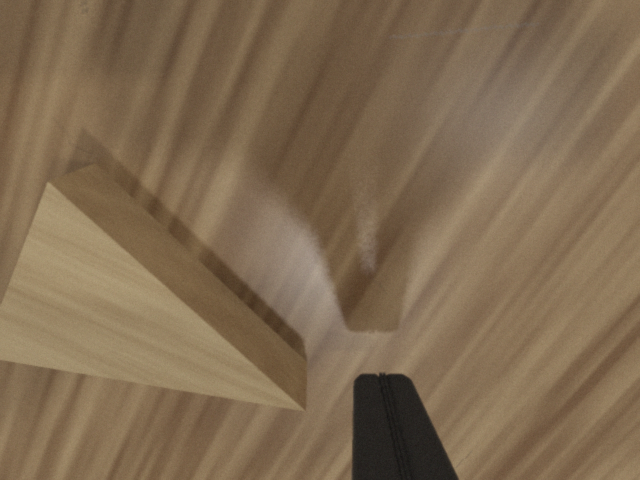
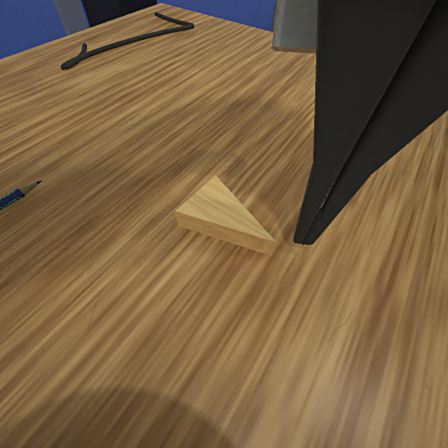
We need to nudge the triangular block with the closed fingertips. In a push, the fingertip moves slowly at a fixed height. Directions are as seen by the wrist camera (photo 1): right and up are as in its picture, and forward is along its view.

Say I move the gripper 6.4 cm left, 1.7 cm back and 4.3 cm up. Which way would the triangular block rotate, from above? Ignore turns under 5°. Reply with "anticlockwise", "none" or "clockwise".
anticlockwise

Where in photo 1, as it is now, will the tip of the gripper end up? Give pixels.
(58, 186)
